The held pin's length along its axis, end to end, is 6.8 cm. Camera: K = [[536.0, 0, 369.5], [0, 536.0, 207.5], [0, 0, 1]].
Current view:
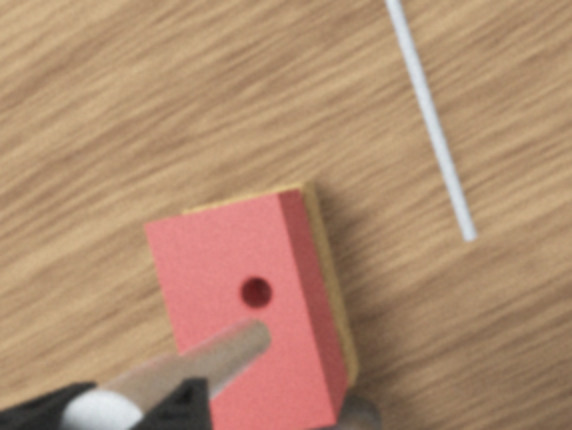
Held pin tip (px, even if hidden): (252, 337)
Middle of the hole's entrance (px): (255, 293)
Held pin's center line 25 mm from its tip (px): (215, 363)
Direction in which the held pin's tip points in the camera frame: [0.13, 0.00, 0.99]
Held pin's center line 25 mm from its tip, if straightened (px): (219, 372)
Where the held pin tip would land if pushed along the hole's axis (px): (291, 296)
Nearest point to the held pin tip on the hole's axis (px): (206, 334)
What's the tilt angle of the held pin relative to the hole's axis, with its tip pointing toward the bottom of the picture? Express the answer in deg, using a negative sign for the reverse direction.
+5
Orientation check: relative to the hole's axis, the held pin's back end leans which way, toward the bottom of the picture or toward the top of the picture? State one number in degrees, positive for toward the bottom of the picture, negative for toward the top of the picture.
-5
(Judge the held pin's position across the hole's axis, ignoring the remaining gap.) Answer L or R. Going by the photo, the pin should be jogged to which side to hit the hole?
L
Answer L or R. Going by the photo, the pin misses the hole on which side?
R
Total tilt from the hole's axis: 5°
